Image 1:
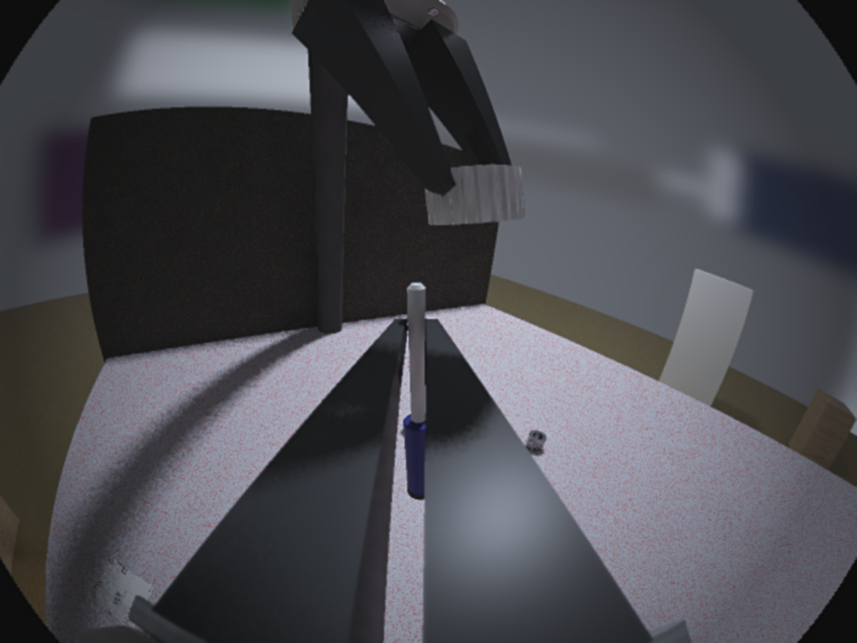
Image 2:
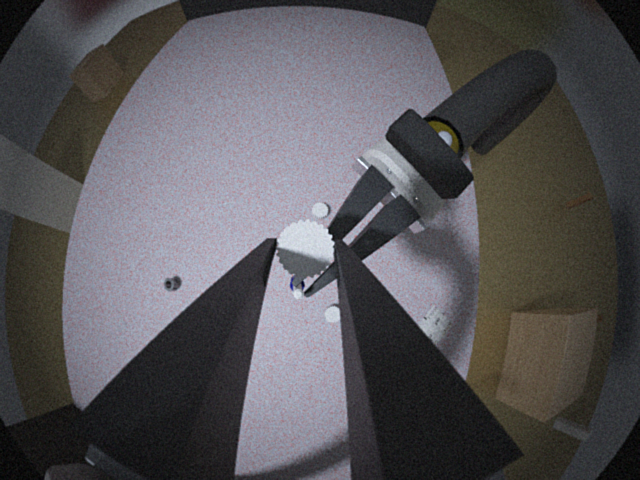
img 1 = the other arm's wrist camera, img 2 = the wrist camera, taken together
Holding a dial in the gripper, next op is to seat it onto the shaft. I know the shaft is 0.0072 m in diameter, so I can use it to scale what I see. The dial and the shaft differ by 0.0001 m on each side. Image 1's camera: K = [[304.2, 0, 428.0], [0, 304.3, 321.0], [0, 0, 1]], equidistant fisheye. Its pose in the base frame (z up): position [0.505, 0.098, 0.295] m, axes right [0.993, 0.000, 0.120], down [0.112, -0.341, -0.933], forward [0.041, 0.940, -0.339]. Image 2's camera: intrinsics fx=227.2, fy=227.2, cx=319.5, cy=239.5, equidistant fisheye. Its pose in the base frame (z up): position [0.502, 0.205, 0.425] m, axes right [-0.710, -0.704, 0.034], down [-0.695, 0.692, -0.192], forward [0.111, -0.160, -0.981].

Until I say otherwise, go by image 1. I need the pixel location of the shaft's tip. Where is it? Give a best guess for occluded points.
(416, 284)
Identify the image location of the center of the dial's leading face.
(477, 219)
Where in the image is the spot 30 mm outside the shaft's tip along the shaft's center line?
(415, 208)
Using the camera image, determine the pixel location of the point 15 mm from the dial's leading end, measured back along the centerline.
(472, 173)
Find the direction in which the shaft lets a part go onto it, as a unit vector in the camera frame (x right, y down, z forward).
[0.00, 0.94, 0.34]
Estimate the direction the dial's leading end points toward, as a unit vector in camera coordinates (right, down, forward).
[0.11, 0.92, 0.37]
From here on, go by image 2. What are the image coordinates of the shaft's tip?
(298, 294)
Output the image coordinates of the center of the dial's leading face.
(302, 249)
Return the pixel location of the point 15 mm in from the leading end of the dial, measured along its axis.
(306, 249)
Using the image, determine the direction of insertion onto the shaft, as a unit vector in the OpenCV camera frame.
[-0.11, 0.10, 0.99]
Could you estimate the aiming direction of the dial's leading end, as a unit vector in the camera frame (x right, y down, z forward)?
[-0.22, 0.04, 0.97]
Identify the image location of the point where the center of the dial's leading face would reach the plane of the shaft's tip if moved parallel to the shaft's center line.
(300, 251)
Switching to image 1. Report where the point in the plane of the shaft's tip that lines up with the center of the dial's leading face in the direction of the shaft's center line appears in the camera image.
(474, 298)
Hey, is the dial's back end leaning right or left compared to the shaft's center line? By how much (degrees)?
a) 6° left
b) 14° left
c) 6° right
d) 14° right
a
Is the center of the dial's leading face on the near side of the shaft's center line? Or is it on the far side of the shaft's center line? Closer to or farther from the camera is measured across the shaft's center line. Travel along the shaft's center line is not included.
near side
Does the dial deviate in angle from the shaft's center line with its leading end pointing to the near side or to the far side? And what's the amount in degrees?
far side, 2°
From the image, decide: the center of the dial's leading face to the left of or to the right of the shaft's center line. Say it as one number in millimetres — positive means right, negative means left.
21.1
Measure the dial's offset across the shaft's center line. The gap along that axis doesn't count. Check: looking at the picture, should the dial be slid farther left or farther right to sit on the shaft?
Farther left
